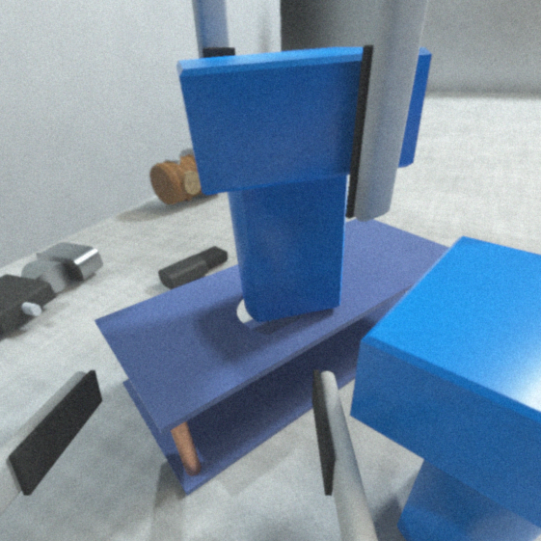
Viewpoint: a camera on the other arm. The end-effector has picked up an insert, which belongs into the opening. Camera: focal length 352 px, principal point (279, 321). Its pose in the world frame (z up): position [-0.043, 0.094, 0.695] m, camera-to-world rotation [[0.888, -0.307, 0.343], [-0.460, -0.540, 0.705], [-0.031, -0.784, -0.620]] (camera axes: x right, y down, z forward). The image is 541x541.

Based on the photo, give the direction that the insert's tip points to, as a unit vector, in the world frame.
[0.03, 0.00, -1.00]
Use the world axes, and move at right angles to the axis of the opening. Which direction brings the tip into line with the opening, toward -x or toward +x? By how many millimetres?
-x, 2.9 mm
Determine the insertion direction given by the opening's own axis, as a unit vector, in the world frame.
[0.00, 0.00, -1.00]
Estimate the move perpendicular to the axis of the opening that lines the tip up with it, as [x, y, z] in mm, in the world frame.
[-2.9, 0.6, 0.0]
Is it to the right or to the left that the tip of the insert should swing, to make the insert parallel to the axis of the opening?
Left
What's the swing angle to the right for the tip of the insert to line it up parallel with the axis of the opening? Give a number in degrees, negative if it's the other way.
-2
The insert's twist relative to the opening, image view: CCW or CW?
CW
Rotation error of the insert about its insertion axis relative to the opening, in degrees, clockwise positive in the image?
+24
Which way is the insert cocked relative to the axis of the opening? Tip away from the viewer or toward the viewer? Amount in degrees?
Away, 1°
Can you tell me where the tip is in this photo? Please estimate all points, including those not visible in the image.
(292, 300)
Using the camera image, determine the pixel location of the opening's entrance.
(284, 304)
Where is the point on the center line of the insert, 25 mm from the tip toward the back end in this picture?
(289, 237)
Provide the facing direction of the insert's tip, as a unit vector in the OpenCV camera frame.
[0.06, 0.78, 0.63]
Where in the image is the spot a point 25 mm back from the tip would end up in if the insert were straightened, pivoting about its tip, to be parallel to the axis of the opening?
(291, 237)
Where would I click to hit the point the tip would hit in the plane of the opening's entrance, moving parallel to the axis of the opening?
(292, 303)
